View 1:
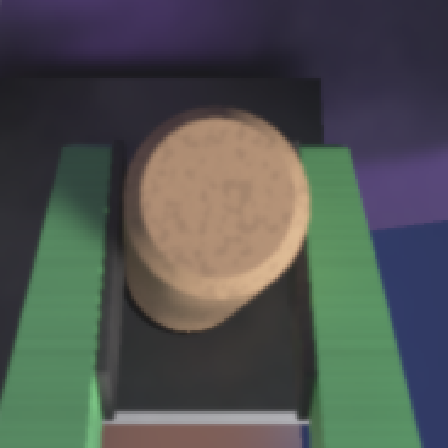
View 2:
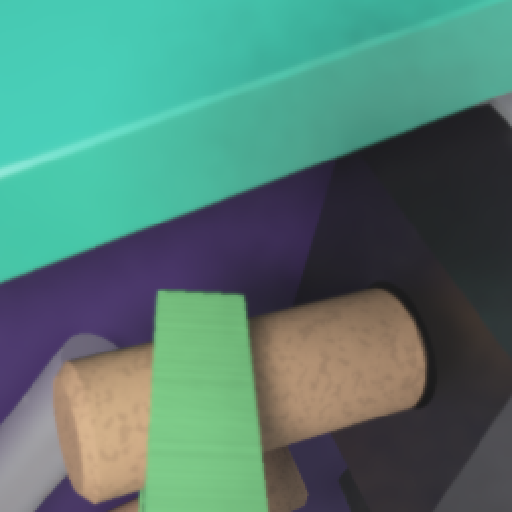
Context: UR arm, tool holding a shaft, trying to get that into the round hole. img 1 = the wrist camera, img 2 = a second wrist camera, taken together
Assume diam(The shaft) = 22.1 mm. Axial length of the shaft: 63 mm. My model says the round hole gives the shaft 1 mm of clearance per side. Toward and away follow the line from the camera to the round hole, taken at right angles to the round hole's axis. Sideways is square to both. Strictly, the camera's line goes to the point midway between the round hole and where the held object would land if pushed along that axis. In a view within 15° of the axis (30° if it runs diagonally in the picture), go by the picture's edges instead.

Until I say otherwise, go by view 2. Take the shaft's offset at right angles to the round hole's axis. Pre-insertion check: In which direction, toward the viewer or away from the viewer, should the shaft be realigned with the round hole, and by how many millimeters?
Away from the viewer, 0.8 mm

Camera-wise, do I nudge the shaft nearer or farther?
farther

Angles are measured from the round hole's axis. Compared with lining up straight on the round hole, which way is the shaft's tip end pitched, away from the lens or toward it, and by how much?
Away from the lens, 4°

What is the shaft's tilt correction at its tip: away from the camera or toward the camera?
The tip needs 4° toward the camera.

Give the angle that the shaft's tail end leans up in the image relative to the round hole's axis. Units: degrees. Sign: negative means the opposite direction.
1

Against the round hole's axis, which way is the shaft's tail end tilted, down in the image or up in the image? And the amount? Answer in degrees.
Up, 1 degree
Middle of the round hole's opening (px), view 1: (185,259)
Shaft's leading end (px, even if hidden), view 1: (188,262)
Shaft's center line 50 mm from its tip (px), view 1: (210,214)
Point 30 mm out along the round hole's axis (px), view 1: (181,231)
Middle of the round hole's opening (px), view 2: (396,343)
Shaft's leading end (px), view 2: (395,345)
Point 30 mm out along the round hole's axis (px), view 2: (251,387)
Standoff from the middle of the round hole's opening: 0.8 mm
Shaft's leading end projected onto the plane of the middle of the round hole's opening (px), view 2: (399,344)
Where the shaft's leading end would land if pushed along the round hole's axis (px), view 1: (188,262)

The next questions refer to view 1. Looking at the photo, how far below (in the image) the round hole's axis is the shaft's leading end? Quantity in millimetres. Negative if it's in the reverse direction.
0.6
